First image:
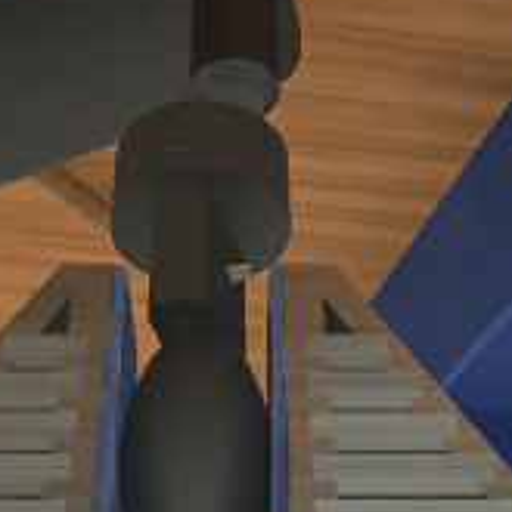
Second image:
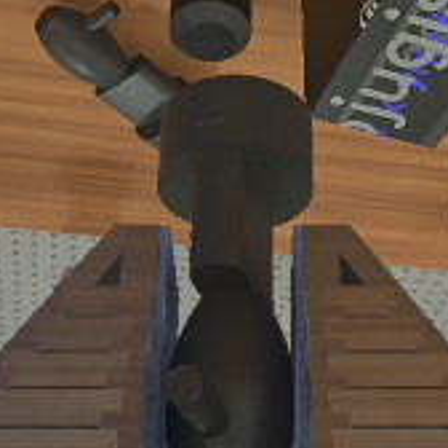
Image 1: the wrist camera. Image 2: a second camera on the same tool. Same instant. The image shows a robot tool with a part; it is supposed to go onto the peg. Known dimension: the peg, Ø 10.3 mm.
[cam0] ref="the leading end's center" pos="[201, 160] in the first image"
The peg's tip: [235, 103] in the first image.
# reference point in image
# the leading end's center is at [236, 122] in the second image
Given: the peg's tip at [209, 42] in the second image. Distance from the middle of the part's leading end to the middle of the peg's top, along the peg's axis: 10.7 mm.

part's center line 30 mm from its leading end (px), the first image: [197, 404]
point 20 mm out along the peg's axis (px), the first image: [235, 246]
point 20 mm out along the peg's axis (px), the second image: [204, 170]
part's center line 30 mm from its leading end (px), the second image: [232, 350]
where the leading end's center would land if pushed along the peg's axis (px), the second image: [238, 57]
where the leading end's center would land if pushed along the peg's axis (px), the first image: [203, 86]

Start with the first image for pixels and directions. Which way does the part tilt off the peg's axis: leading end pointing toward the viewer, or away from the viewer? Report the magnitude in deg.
away, 3 degrees

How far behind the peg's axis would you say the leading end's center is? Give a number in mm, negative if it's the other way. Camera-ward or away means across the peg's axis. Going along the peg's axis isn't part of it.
-3

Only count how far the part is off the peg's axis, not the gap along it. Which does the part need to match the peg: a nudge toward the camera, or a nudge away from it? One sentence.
It needs a nudge away from the camera.

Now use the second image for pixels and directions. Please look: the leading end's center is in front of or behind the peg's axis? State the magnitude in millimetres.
behind, 2 mm

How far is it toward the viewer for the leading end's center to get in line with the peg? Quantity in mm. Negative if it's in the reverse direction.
2
